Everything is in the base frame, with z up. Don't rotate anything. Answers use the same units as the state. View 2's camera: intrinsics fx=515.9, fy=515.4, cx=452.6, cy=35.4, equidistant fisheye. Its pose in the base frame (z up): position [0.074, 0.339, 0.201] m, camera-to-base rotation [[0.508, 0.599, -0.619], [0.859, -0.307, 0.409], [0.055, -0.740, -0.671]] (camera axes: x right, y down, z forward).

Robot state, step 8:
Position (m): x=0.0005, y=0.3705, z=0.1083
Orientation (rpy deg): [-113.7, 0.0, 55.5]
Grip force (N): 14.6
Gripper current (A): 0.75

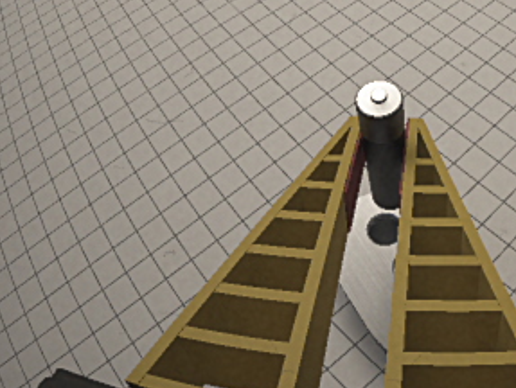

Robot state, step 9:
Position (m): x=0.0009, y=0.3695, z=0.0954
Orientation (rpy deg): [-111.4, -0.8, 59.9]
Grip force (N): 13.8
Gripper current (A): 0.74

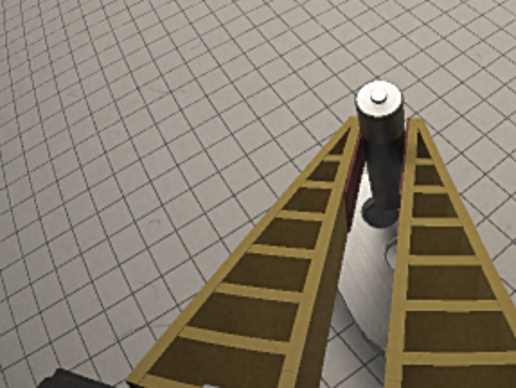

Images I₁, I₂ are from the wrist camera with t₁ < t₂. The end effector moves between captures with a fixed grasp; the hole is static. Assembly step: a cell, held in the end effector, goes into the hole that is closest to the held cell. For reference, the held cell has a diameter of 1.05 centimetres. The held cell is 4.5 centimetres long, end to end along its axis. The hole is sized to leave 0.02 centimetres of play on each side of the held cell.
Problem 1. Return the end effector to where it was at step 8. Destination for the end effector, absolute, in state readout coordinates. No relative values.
x=0.0005, y=0.3705, z=0.1083
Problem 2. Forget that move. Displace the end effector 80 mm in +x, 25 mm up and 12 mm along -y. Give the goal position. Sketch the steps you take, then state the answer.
Now at x=0.0009, y=0.3695, z=0.0954
Move by x=0.0800, y=-0.0120, z=0.0250
x: 0.0009 + 0.0800 = 0.0809
y: 0.3695 - 0.0120 = 0.3575
z: 0.0954 + 0.0250 = 0.1204
Answer: x=0.0809, y=0.3575, z=0.1204
